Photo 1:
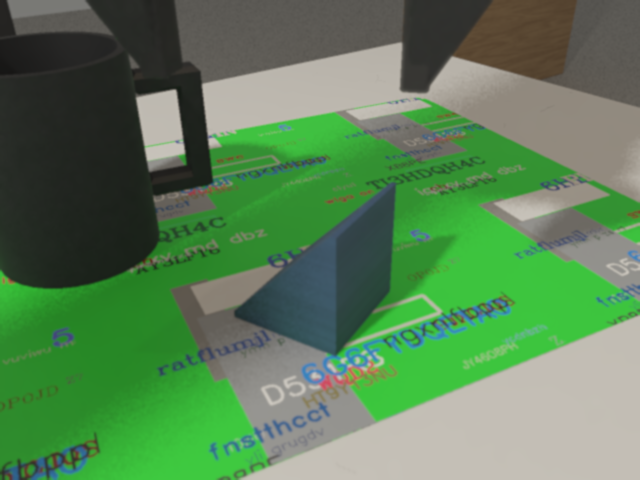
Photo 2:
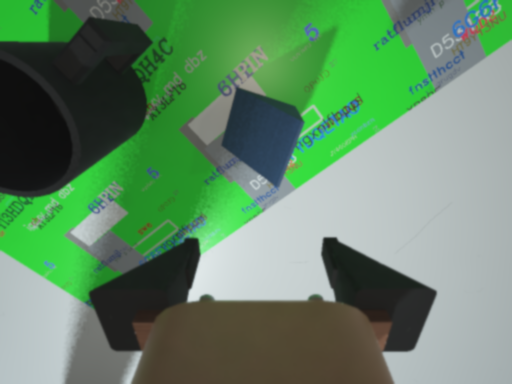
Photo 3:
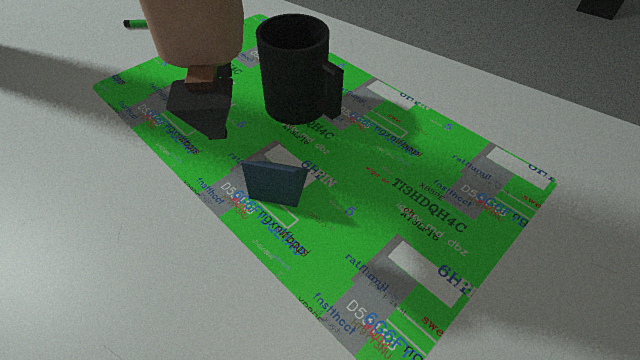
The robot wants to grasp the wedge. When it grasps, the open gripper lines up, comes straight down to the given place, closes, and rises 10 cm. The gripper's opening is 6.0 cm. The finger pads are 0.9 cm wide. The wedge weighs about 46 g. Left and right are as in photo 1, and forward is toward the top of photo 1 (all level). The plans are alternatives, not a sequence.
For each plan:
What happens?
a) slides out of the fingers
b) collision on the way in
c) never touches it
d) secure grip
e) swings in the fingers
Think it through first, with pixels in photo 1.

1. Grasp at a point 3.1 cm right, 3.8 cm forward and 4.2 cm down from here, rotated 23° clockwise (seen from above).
Open fingertips: (314, 148) and (464, 189)
Their height above the table: 5.6 cm
Way in: clear.
Between the pads: nothing. They close 0.8 cm short of it.
Answer: c

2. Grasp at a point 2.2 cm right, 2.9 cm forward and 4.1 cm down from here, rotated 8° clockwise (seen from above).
Open fingertips: (277, 162) and (451, 187)
Their height above the table: 5.7 cm
Way in: clear.
Between the pads: nothing. They close 1.0 cm short of it.
Answer: c
